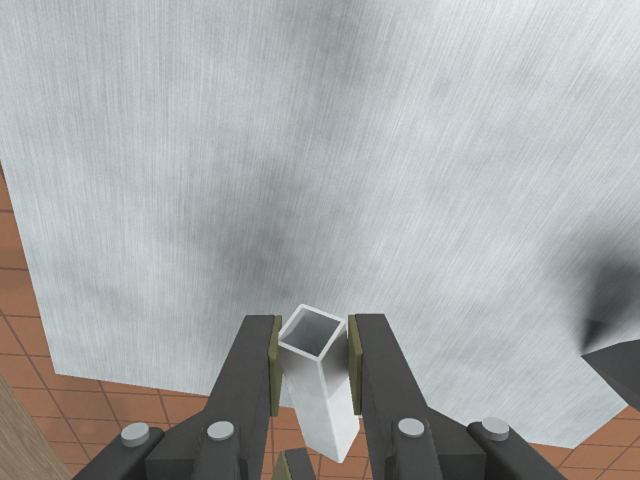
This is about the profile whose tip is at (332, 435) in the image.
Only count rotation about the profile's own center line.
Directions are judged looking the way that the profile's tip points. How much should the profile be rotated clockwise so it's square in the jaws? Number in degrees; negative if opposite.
-31
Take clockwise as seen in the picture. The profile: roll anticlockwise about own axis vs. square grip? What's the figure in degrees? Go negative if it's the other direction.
-31
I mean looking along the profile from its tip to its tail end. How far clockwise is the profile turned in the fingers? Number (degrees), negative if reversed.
-31
